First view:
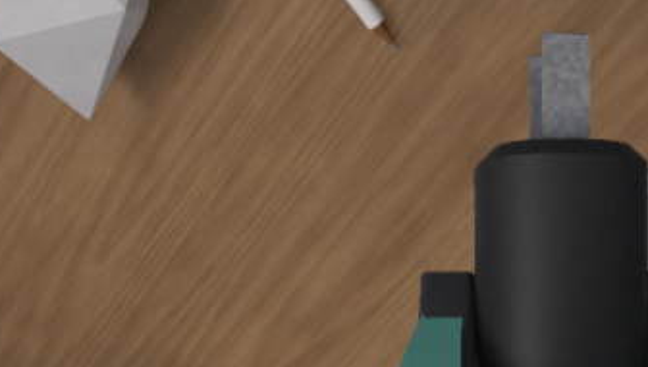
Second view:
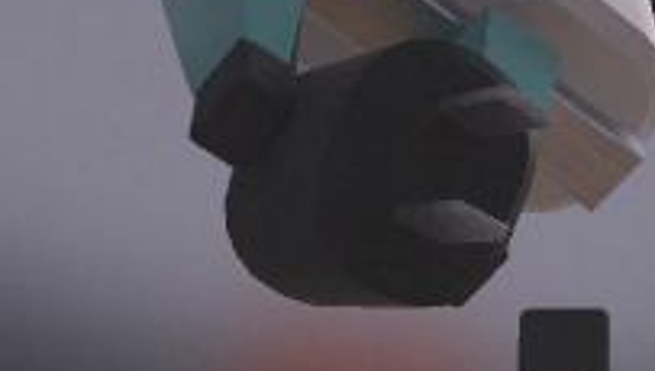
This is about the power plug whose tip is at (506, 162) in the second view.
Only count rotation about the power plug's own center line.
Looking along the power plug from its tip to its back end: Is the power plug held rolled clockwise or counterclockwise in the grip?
Counterclockwise
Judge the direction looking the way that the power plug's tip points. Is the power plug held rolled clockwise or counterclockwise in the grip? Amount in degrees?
Clockwise, 6°
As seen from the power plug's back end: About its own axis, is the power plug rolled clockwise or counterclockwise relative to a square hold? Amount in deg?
Clockwise, 6°
